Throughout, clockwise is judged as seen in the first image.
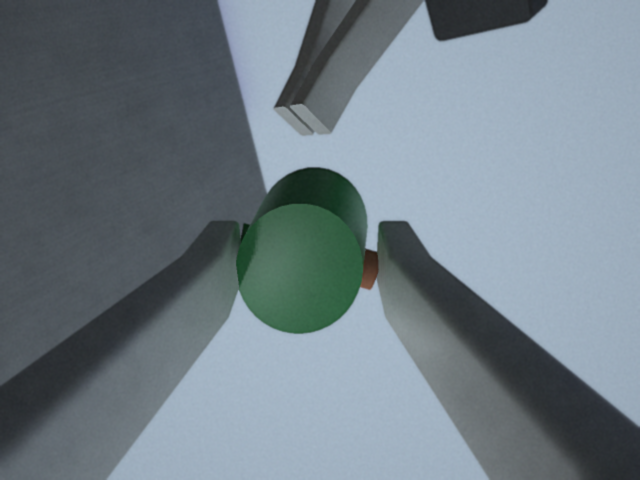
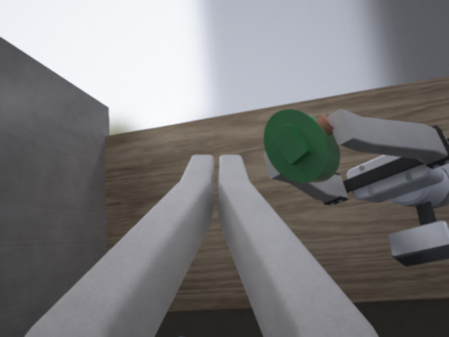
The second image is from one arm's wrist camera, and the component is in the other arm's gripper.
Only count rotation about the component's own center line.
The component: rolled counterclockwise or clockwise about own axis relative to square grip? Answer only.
clockwise
